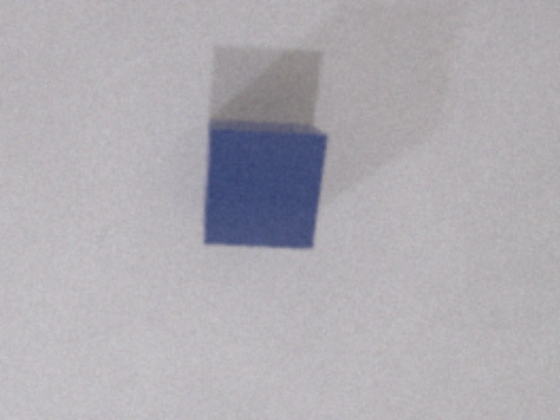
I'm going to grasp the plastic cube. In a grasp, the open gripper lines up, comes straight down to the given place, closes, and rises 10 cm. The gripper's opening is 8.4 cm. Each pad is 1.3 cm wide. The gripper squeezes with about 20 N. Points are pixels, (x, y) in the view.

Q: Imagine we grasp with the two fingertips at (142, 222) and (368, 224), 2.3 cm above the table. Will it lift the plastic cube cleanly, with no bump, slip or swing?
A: Yes
